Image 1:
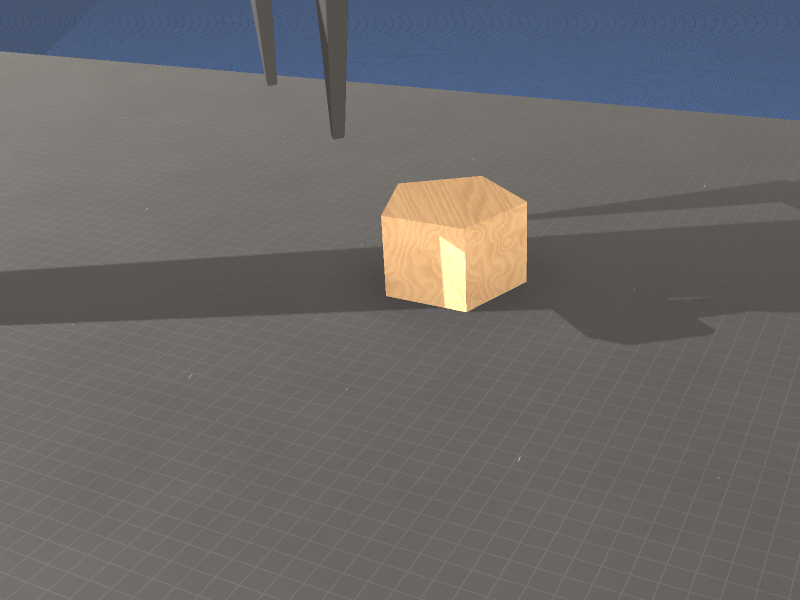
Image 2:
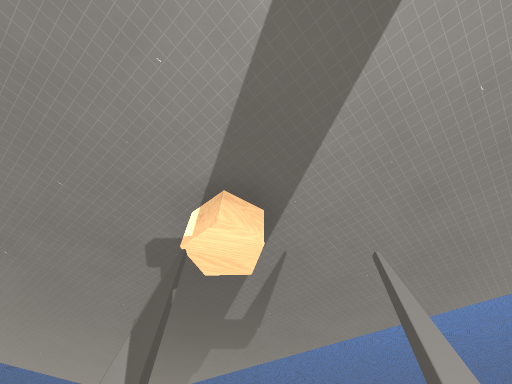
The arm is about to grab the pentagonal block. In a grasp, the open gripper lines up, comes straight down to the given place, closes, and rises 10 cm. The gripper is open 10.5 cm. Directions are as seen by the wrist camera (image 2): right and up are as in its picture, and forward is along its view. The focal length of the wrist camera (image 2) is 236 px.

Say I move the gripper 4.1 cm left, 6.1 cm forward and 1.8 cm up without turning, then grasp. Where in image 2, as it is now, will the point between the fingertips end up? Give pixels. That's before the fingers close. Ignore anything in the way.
[221, 211]

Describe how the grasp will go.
A finger catches its edge, and pushes it aside.

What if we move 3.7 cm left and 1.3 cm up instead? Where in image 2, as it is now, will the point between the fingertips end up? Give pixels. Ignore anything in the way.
[212, 230]

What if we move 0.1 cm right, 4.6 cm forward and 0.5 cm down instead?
[274, 244]

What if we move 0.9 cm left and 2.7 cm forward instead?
[262, 242]

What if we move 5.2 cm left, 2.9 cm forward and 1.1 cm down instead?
[198, 257]
